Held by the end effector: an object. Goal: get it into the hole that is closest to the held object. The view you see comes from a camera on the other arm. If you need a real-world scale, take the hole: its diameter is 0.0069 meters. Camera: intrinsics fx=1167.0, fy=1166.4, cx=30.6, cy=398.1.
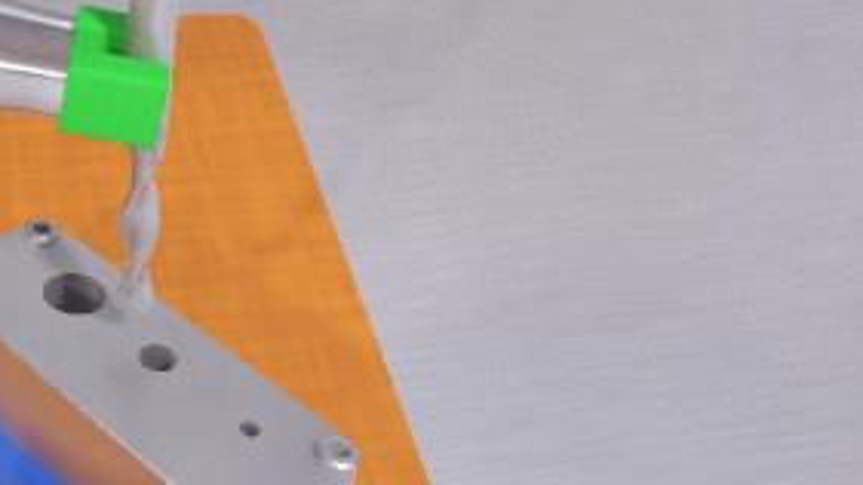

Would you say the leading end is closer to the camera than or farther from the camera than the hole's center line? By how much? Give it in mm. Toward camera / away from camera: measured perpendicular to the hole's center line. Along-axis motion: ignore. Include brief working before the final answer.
Leading end at (132,304), hole at (157,357)
Gap along the axis ≈ 8.2 mm
Pushed straight in, it lands at (126,340)
Its miss has a component of 10.7 px farther from the camera
Scale that way ≈ 3.84 px/mm
Offset = 10.7 / 3.84 = 2.8 mm
Answer: Farther, 2.8 mm
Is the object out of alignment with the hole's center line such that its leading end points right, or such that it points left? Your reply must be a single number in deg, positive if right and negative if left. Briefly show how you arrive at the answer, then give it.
Leading end at (132,304)
50 mm back along its center line: (151,28)
If it were straight, that would be at (183,30)
The difference has a component of 31.6 px left
At about 7.21 px/mm, that's 31.6 / 7.21 = 4.4 mm
Its tail end leans asin(4.4 / 50) = 5° that way, so its leading end points right
Answer: 5
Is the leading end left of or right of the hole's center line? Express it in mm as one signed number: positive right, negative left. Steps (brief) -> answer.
Leading end at (132,304), hole at (157,357)
Gap along the axis ≈ 8.2 mm
Pushed straight in, it lands at (126,340)
Its miss has a component of 34.3 px left
Scale that way ≈ 5.81 px/mm
Offset = 34.3 / 5.81 = 5.9 mm
Answer: -5.9
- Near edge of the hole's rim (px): (155,371)
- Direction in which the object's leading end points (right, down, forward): [0.01, 0.71, 0.70]
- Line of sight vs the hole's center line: 48°
